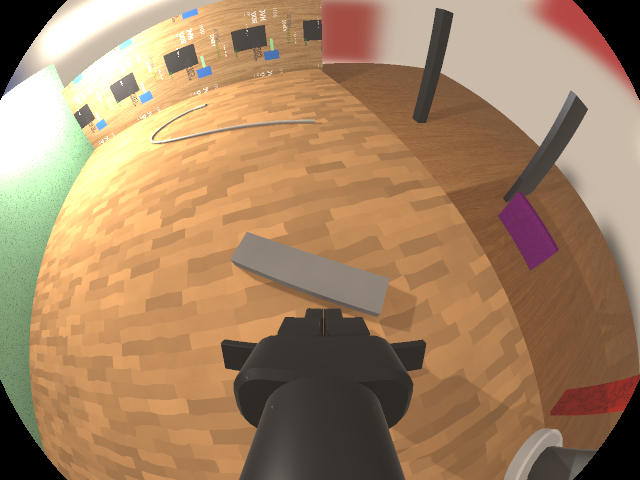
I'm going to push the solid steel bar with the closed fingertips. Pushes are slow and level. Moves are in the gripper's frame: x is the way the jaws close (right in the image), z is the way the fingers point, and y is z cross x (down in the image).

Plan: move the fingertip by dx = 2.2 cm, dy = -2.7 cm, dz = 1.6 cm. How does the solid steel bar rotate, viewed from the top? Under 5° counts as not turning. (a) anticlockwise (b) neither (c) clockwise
a

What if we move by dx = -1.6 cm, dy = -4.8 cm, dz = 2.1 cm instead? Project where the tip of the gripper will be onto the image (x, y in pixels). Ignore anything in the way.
[304, 258]

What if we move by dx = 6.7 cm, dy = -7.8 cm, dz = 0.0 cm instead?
[411, 220]

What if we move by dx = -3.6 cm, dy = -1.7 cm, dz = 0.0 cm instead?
[275, 300]
